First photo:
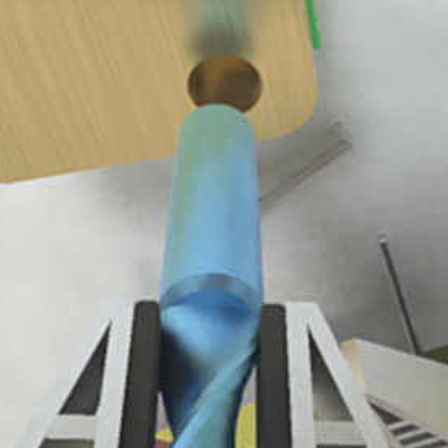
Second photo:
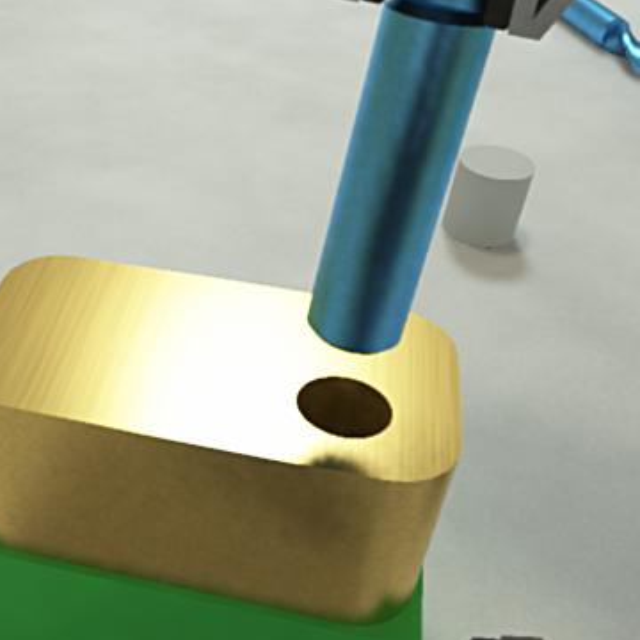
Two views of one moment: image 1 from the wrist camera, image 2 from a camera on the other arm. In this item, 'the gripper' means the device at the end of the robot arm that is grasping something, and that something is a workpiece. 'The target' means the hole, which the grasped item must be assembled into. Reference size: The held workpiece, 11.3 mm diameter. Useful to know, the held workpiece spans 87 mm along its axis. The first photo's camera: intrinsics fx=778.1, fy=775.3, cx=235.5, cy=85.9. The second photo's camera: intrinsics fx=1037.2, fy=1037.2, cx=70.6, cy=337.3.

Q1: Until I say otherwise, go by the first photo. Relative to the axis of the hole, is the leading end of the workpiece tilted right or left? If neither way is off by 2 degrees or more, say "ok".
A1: ok

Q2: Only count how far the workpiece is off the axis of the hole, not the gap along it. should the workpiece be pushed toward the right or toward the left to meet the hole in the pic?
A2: toward the right

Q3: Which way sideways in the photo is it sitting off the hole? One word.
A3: left

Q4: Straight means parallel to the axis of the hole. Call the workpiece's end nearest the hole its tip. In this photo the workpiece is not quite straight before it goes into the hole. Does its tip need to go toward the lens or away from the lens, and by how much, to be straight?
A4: Toward the lens, 8°

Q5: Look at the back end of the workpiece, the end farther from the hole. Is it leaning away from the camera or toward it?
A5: Toward it

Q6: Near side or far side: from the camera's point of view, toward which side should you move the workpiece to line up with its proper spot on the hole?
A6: Near side

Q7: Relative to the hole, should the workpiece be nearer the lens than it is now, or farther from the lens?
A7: Nearer
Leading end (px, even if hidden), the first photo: (216, 134)
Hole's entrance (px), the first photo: (224, 86)
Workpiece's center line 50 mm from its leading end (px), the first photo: (208, 407)
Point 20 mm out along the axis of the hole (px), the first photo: (221, 167)
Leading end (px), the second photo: (350, 335)
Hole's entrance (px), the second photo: (343, 406)
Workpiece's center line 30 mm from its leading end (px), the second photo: (418, 90)
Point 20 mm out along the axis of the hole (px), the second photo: (374, 275)
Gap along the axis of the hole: 11.5 mm
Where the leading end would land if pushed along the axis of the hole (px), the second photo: (334, 407)
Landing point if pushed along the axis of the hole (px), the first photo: (218, 90)
